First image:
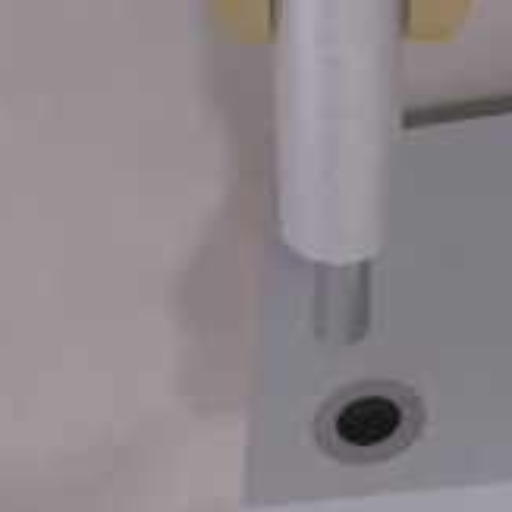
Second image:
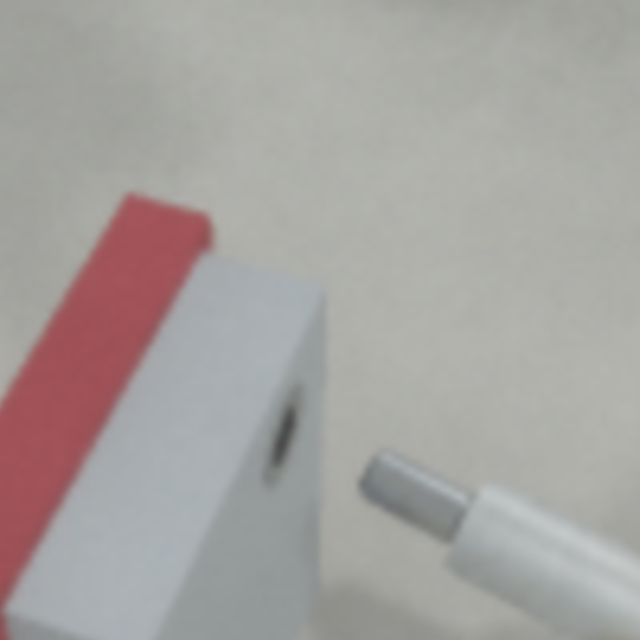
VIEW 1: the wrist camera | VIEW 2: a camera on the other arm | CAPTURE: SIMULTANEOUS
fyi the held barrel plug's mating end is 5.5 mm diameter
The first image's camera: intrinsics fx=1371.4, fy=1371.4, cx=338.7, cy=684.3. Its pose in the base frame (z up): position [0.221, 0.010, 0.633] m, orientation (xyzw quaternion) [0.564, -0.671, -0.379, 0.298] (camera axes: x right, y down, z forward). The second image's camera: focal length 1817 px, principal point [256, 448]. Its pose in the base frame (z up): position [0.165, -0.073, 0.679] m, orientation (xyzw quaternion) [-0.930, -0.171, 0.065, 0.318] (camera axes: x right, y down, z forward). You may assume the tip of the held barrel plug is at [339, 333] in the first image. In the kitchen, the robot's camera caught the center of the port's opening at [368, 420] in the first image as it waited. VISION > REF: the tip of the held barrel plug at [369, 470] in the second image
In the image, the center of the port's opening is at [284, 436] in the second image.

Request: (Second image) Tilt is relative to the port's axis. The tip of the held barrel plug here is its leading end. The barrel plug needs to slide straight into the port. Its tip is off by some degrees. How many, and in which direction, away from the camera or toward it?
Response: 2 degrees, away from the camera.
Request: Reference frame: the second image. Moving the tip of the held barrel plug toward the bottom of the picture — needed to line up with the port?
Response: No
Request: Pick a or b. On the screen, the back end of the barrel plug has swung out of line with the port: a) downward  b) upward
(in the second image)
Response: a
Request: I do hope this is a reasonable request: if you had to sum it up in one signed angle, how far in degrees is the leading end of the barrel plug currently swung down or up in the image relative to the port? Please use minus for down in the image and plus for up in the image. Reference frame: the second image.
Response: +11°
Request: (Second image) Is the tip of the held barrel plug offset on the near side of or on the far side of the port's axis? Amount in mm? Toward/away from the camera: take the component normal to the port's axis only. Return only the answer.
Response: Far side, 3 mm
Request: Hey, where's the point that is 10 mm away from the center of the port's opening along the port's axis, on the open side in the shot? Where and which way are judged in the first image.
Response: [349, 342]
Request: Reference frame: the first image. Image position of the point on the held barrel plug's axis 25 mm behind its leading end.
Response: [339, 66]
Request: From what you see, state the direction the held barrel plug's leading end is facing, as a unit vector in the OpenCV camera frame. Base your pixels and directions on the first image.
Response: [0.00, 0.60, 0.80]
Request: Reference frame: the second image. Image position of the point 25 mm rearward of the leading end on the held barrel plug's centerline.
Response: [603, 595]
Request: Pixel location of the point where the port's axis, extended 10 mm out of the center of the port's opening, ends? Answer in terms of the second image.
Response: [383, 465]
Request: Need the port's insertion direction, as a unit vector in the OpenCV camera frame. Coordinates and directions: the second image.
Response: [-0.93, -0.28, 0.23]
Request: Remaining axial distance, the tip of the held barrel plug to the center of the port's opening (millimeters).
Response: 8 mm
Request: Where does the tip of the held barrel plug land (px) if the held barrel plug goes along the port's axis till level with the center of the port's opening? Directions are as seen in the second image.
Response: [288, 446]
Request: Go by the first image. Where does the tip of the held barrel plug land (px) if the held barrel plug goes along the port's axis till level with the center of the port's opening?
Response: [355, 397]
